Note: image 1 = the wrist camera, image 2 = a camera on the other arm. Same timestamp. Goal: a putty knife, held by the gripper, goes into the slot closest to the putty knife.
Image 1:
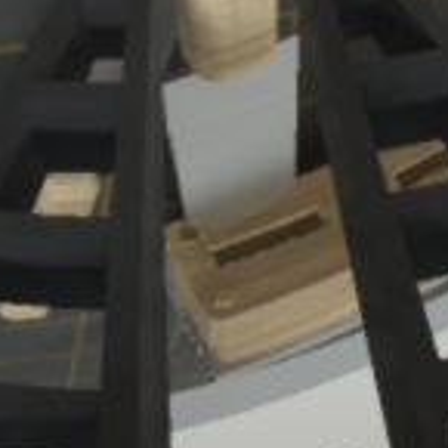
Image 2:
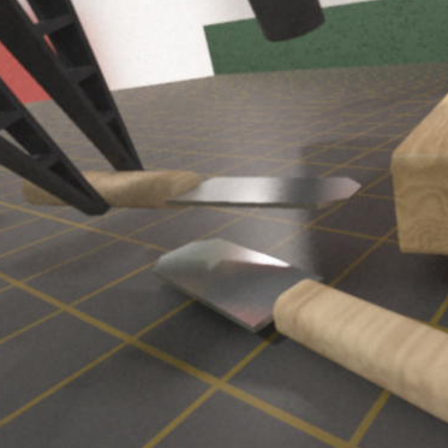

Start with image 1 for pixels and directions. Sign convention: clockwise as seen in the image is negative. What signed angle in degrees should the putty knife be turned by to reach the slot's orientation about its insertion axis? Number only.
-2
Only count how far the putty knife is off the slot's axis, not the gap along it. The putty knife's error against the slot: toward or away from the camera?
Toward
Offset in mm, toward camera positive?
2.5 mm
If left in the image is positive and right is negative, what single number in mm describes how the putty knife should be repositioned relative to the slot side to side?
-6.3 mm
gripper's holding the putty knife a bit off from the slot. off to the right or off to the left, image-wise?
to the left
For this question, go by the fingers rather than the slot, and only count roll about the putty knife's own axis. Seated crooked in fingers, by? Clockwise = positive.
-22°
